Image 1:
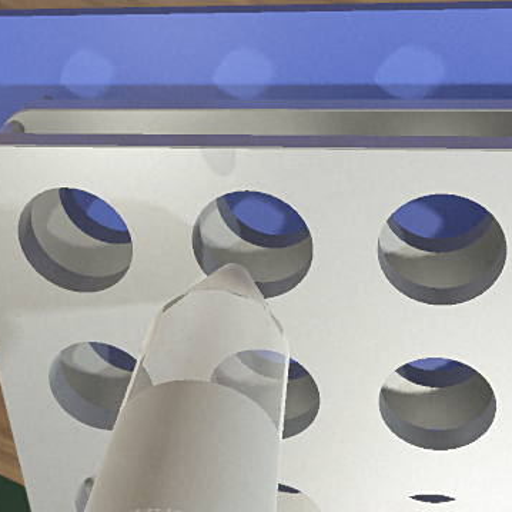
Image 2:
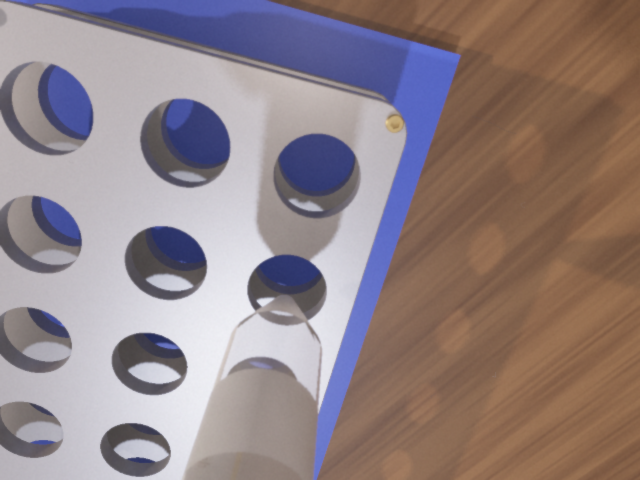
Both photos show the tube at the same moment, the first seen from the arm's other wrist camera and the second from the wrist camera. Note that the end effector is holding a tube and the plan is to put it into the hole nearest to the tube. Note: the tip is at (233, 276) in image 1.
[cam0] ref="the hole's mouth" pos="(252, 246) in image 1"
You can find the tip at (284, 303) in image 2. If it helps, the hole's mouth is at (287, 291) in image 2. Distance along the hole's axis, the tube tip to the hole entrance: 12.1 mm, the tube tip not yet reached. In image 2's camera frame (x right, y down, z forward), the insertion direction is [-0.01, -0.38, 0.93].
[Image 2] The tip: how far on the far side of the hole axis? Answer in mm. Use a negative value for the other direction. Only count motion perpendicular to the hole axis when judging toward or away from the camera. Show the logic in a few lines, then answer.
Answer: Image 2: tip at (284, 303), hole at (287, 291)
Image 1: tip at (233, 276), hole at (252, 246)
Let g be the gap along the axis, d the offset away from image 2's camera, and s the offset to the right in image 2
s ≈ -0.4 mm
In image 2 it looks 4.1 mm out along the axis: 0.47 g + 0.88 d = 4.1
In image 1 it looks 7.4 mm out along the axis: 0.52 g - 0.43 d - 0.74 s = 7.4
Solving: g = 12.1 mm, d = -1.8 mm
Final answer: -1.8

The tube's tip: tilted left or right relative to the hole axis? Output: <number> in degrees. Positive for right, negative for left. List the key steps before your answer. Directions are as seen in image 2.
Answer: Tip at (284, 303)
50 mm back along its center line: (261, 417)
If it were straight, that would be at (273, 406)
The difference has a component of 10.9 px left
At about 4.18 px/mm, that's 10.9 / 4.18 = 2.6 mm
Its back end leans asin(2.6 / 50) = 3° that way, so its tip points right
Final answer: +3

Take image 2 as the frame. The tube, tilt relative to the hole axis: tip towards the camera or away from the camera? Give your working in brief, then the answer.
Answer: Tip at (284, 303)
50 mm back along its center line: (261, 417)
If it were straight, that would be at (273, 406)
The difference has a component of 13.0 px away from the camera
At about 3.34 px/mm, that's 13.0 / 3.34 = 3.9 mm
Its back end leans asin(3.9 / 50) = 4° that way, so its tip points towards the camera
Final answer: Towards
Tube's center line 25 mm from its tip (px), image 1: (217, 352)
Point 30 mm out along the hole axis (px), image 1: (222, 323)
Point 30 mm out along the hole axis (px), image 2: (282, 338)
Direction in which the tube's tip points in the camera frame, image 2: [0.05, -0.44, 0.90]
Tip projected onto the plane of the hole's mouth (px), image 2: (286, 286)
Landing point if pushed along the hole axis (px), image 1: (244, 248)
